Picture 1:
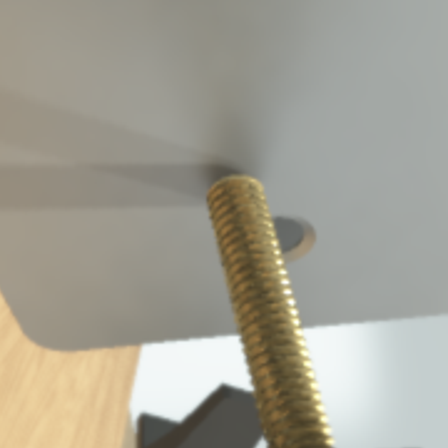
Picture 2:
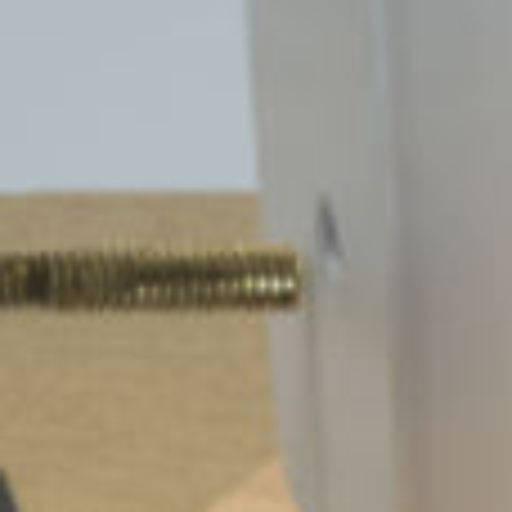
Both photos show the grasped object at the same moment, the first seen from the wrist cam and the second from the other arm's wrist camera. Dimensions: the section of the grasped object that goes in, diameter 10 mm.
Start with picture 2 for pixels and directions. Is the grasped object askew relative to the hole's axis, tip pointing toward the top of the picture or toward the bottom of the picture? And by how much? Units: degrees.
Down, 6 degrees
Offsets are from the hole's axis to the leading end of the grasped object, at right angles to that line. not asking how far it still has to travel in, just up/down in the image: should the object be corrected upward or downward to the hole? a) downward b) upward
b
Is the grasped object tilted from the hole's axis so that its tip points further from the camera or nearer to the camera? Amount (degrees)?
Further, 5 degrees
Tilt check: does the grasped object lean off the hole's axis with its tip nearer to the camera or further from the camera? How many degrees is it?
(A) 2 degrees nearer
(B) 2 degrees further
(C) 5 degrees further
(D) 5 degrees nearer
C
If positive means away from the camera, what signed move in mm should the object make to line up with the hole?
-16 mm
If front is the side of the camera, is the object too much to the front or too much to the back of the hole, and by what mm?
Too much to the back, 16 mm.
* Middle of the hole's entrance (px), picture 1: (277, 240)
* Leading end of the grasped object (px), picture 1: (234, 193)
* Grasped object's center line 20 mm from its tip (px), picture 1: (260, 294)
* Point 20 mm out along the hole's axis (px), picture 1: (290, 330)
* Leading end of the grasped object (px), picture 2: (296, 278)
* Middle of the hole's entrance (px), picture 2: (327, 246)
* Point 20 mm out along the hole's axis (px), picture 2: (172, 263)
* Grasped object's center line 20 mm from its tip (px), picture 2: (154, 279)
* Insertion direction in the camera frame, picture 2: [0.98, -0.12, 0.17]
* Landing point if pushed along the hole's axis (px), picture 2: (309, 276)
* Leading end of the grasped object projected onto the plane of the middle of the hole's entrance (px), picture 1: (233, 185)
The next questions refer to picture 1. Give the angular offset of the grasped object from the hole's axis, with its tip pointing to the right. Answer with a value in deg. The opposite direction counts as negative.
-7
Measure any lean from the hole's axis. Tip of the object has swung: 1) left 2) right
1
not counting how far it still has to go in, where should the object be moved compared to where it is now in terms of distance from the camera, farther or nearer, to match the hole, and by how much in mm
farther, 15 mm
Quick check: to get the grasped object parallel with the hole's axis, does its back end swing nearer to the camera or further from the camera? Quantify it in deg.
Nearer, 4 degrees
